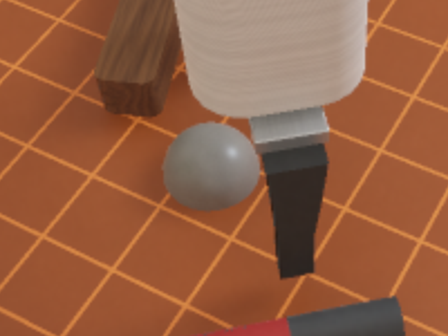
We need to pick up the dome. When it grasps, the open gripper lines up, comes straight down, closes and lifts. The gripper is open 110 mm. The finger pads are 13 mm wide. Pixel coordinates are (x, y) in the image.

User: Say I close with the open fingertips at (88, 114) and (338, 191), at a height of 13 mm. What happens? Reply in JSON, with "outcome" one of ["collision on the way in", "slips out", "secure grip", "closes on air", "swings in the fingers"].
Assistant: {"outcome": "slips out"}
